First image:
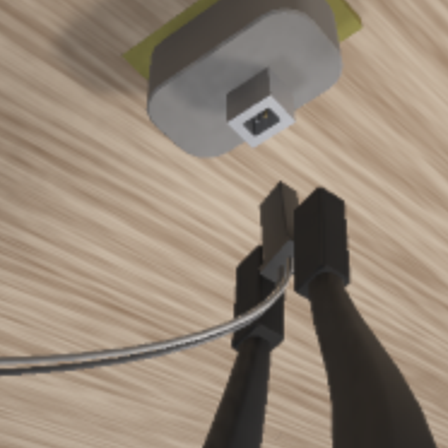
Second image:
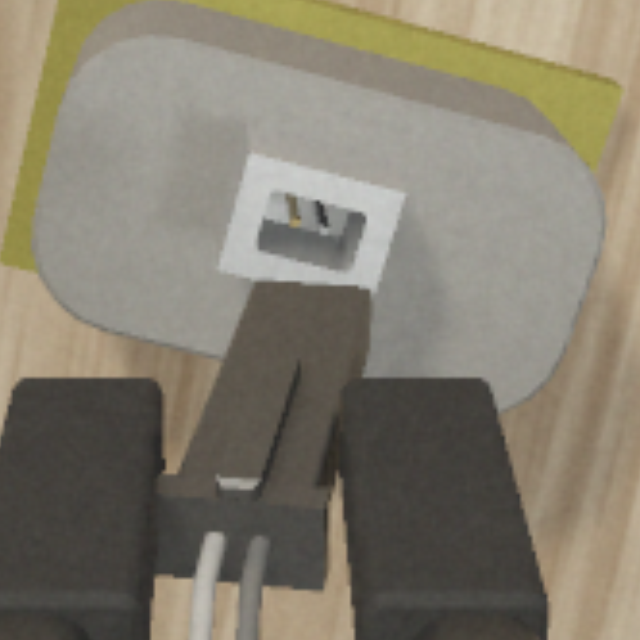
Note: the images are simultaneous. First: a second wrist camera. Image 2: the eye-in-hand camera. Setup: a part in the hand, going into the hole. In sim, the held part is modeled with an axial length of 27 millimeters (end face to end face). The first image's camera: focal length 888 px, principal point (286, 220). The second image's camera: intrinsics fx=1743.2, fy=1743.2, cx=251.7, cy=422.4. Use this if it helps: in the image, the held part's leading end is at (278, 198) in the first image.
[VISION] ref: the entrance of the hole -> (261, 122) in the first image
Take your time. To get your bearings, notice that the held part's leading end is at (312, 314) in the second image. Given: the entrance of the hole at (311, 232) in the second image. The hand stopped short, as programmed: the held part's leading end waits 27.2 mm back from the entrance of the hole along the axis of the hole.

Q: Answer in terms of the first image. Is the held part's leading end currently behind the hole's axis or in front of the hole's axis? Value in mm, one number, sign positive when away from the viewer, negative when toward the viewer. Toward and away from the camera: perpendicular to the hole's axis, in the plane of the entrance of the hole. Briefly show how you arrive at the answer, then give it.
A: The first image: tip at (278, 198), hole at (261, 122)
The second image: tip at (312, 314), hole at (311, 232)
Let g be the gap along the axis, d the offset away from the first image's camera, and s the offset to the right in the first image
s ≈ 2.6 mm
In the first image it looks 17.0 mm out along the axis: 0.62 g + 0.79 d - 0.01 s = 17.0
In the second image it looks -1.0 mm across the axis (right is positive): 0.88 d - 0.48 s = -1.0
Solving: g = 27.1 mm, d = 0.3 mm
=> 0.3
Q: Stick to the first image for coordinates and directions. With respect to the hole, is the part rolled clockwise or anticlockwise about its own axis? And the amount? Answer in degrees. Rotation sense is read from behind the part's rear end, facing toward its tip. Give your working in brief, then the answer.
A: Across its tip, its midline runs from (269, 192) to (287, 204)
Matched to the hole, that would run from (271, 190) to (284, 206)
So it's rolled about 15° anticlockwise
=> anticlockwise, 15°
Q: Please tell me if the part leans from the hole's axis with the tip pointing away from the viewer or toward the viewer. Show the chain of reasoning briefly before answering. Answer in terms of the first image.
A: If it were straight, the part would be seen about 43° from end-on
It's seen about 28° from end-on
Its rear end leans 43 - 28 = 15° toward the viewer, so its tip points away from the viewer
=> away
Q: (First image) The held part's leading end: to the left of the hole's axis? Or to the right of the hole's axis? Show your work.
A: Tip at (278, 198), hole at (261, 122)
Gap along the axis ≈ 27.2 mm
Pushed straight in, it lands at (272, 122)
Its miss has a component of 10.7 px to the right
Scale that way ≈ 4.11 px/mm
Offset = 10.7 / 4.11 = 2.6 mm
=> right
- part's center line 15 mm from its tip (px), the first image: (282, 232)
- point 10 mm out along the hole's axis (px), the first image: (263, 148)
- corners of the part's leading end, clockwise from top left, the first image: (280, 179), (298, 191), (276, 217), (258, 205)
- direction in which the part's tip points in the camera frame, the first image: [-0.06, -0.49, 0.87]
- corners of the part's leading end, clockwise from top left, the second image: (253, 276), (372, 285), (370, 351), (254, 342)
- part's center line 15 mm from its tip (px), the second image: (275, 429)
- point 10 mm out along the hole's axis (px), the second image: (318, 268)
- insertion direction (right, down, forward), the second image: [-0.03, -0.38, 0.92]
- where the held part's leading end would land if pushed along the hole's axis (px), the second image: (292, 207)
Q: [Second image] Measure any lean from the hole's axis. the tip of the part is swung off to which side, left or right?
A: right
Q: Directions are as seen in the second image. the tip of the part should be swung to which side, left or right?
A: left
